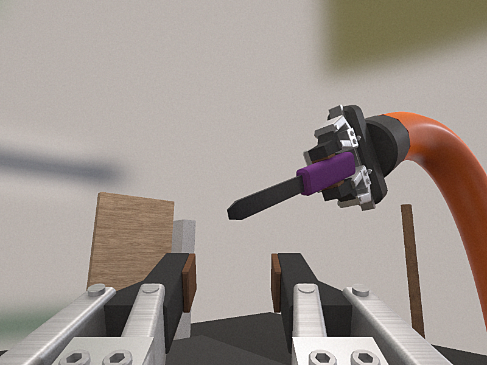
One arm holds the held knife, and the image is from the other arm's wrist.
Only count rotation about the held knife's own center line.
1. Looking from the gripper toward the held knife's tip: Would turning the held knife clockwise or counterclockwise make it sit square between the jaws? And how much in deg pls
Clockwise, 12.5°
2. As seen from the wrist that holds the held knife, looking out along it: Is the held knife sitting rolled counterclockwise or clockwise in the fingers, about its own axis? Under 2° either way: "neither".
Counterclockwise
